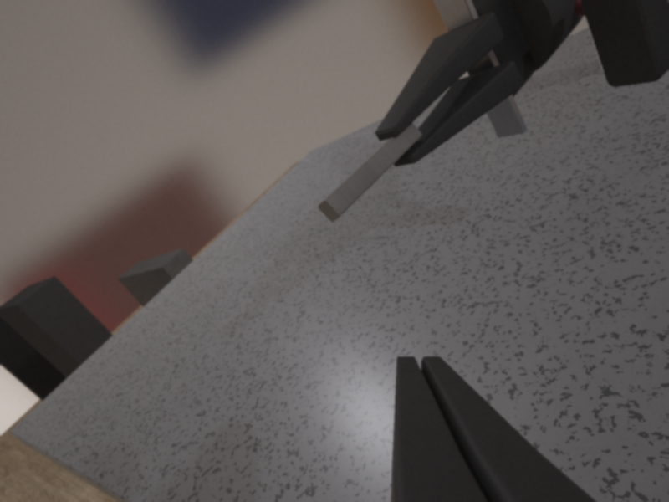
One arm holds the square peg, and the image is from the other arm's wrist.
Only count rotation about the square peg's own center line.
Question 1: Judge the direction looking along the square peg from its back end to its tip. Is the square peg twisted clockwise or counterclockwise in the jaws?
Clockwise
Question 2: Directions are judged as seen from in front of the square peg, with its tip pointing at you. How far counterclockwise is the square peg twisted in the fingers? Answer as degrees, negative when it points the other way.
20
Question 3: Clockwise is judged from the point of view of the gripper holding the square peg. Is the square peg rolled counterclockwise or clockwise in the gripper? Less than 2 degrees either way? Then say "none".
Clockwise
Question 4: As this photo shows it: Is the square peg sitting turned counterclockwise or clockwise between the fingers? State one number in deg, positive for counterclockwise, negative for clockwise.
20
